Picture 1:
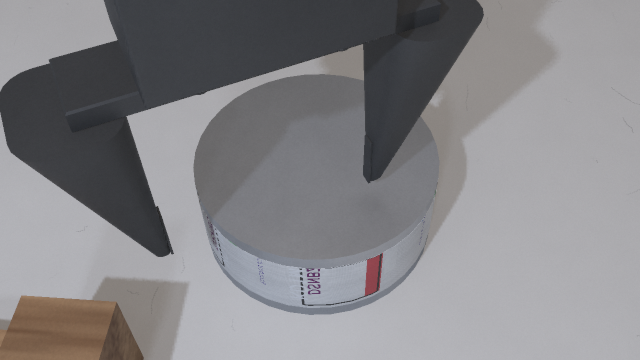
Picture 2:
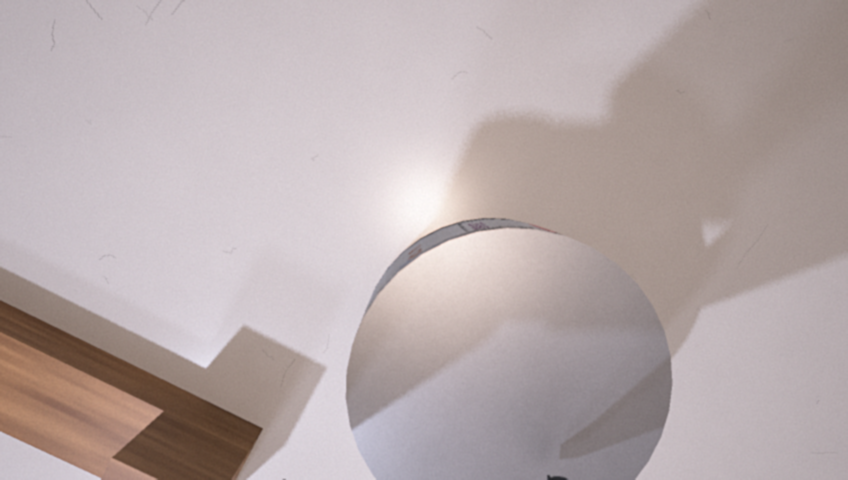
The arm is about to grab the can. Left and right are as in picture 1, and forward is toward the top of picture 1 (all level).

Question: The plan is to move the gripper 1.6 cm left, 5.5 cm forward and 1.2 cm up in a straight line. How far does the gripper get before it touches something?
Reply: All the way
